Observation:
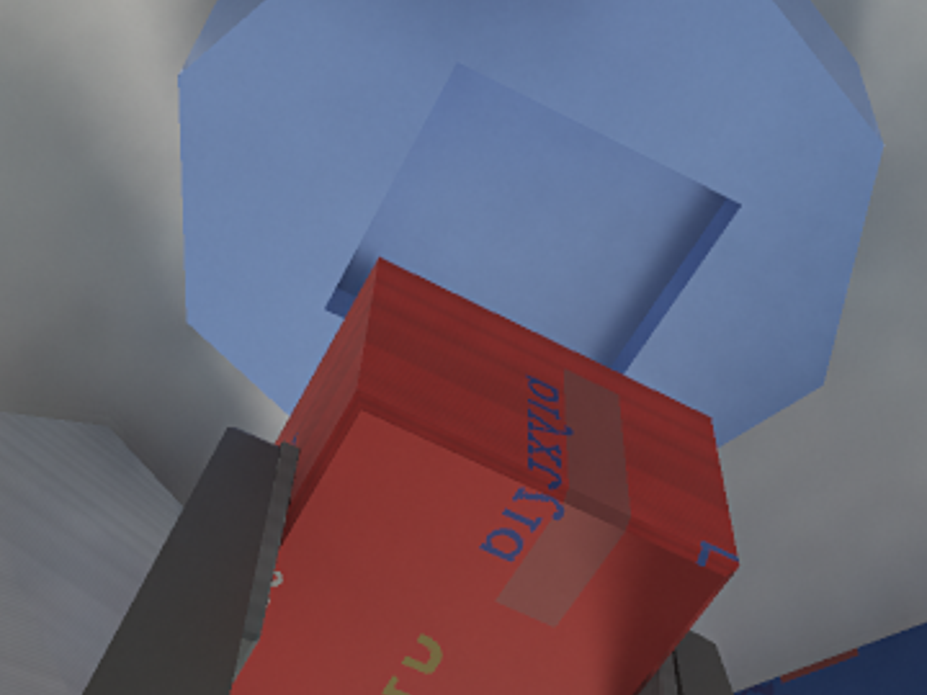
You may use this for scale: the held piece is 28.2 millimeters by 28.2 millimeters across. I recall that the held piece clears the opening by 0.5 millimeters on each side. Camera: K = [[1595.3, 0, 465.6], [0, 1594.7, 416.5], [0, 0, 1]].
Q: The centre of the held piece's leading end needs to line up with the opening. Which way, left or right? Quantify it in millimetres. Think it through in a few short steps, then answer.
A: Leading end at (461, 471), opening at (526, 258)
Gap along the axis ≈ 32.3 mm
Pushed straight in, it lands at (485, 263)
Its miss has a component of 40.7 px left
Scale that way ≈ 10.53 px/mm
Offset = 40.7 / 10.53 = 3.9 mm
Answer: 3.9 mm right
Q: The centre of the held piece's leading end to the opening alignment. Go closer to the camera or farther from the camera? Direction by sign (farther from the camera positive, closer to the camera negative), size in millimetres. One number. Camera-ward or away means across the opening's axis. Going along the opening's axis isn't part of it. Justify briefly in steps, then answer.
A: Leading end at (461, 471), opening at (526, 258)
Gap along the axis ≈ 32.3 mm
Pushed straight in, it lands at (485, 263)
Its miss has a component of 9.0 px farther from the camera
Scale that way ≈ 9.13 px/mm
Offset = 9.0 / 9.13 = 1.0 mm
Answer: -1.0
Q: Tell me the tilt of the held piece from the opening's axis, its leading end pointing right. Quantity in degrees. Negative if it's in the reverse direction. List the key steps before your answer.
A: Leading end at (461, 471)
20 mm back along its center line: (451, 635)
If it were straight, that would be at (440, 650)
The difference has a component of 10.0 px right
At about 14.62 px/mm, that's 10.0 / 14.62 = 0.7 mm
Its back end leans asin(0.7 / 20) = 2° that way, so its leading end points left
Answer: -2
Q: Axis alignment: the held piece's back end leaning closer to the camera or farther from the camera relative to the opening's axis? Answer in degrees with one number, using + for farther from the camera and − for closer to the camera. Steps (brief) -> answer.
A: Leading end at (461, 471)
20 mm back along its center line: (451, 635)
If it were straight, that would be at (440, 650)
The difference has a component of 14.8 px closer to the camera
At about 10.59 px/mm, that's 14.8 / 10.59 = 1.4 mm
Its back end leans asin(1.4 / 20) = 4° that way, so its leading end points farther from the camera
Answer: -4
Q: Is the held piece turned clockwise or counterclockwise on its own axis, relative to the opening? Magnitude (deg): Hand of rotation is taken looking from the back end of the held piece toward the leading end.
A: 1° clockwise
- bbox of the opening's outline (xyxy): [324, 61, 742, 428]
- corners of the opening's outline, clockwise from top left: (457, 61), (742, 204), (585, 428), (324, 309)
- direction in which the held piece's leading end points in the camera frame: [0.03, -0.53, 0.85]
